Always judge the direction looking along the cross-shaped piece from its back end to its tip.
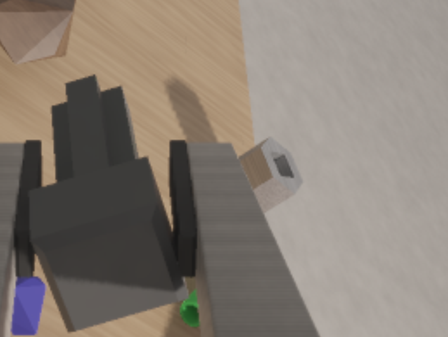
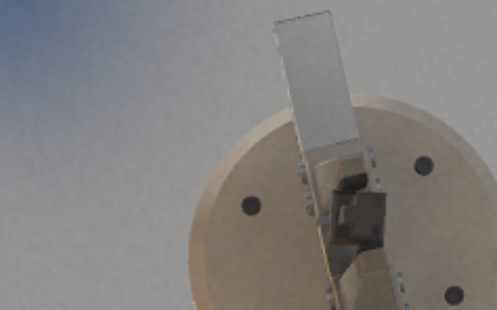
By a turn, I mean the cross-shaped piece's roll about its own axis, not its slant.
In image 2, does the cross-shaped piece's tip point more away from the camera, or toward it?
toward
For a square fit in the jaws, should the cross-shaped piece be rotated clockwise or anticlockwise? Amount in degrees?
clockwise, 15.9°
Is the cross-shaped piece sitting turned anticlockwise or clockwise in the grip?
anticlockwise
